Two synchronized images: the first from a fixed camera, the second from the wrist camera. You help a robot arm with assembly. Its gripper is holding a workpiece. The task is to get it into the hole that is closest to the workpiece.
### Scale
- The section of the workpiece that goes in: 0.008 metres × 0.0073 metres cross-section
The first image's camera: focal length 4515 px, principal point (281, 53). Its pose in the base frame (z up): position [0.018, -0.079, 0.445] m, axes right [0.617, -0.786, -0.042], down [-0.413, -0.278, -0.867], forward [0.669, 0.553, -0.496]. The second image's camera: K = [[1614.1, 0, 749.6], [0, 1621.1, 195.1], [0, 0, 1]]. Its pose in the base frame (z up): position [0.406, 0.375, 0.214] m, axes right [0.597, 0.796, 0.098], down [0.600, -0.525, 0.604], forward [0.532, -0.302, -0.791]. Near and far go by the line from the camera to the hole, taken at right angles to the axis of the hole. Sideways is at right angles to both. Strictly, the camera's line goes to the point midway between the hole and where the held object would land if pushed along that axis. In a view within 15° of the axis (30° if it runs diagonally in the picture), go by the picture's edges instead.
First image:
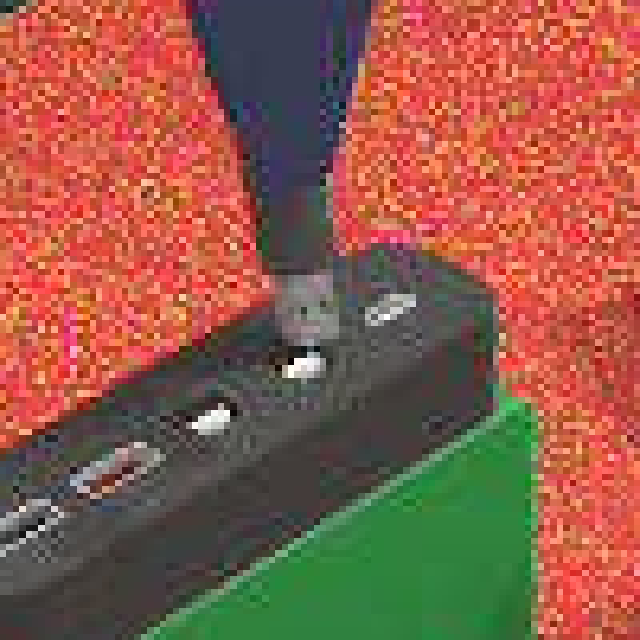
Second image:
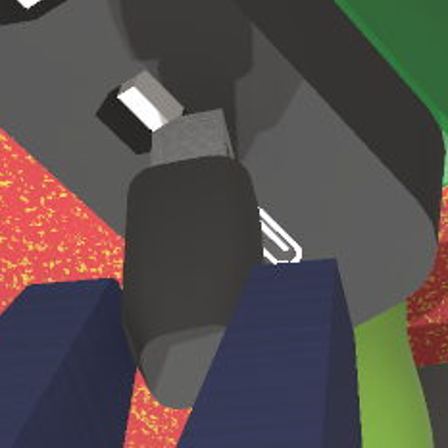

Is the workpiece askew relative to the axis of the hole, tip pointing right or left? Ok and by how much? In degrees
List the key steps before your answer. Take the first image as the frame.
Tip at (314, 334)
20 mm back along its center line: (289, 213)
If it were straight, that would be at (309, 221)
The difference has a component of 19.4 px left
At about 6.73 px/mm, that's 19.4 / 6.73 = 2.9 mm
Its rear end leans asin(2.9 / 20) = 8° that way, so its tip points right
Answer: right, 8°

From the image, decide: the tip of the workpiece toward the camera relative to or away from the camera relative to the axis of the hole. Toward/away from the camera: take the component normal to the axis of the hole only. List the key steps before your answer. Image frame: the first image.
The first image: tip at (314, 334), hole at (301, 360)
The second image: tip at (194, 147), hole at (145, 117)
Let g be the gap along the axis, d the offset away from the first image's camera, and s the offset to the right in the first image
s ≈ 2.1 mm
In the first image it looks 3.8 mm out along the axis: 0.83 g + 0.55 d = 3.8
In the second image it looks 5.5 mm across the axis (right is positive): 0.97 d + 0.23 s = 5.5
Solving: g = 1.2 mm, d = 5.2 mm
Answer: away

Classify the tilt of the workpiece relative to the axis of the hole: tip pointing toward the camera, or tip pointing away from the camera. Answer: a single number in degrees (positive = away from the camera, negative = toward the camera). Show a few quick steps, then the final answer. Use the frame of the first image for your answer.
Tip at (314, 334)
20 mm back along its center line: (289, 213)
If it were straight, that would be at (309, 221)
The difference has a component of 11.6 px away from the camera
At about 3.56 px/mm, that's 11.6 / 3.56 = 3.3 mm
Its rear end leans asin(3.3 / 20) = 9° that way, so its tip points toward the camera
Answer: -9

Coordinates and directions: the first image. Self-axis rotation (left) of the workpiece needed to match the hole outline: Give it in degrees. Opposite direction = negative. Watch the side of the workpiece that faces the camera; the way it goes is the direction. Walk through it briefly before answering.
Across its tip, its midline runs from (289, 341) to (339, 327)
Matched to the hole, that would run from (295, 345) to (333, 323)
So it's rolled about 28° left
Answer: -28

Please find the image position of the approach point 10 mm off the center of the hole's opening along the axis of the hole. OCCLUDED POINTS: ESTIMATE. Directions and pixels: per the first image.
(298, 304)

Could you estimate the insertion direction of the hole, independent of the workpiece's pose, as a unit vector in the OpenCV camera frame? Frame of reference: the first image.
[0.04, 0.87, 0.50]

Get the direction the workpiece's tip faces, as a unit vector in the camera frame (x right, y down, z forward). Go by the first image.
[0.19, 0.92, 0.34]

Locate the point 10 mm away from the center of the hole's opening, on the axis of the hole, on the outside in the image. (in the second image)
(125, 174)

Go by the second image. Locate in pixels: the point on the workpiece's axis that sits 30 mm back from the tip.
(196, 306)

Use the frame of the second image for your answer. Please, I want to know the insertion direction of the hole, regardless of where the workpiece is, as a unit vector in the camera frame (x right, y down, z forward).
[-0.10, -0.60, 0.79]

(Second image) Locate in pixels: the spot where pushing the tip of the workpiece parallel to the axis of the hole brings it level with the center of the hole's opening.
(196, 140)

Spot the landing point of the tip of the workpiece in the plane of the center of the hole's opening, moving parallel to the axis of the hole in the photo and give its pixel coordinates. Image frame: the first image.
(314, 341)
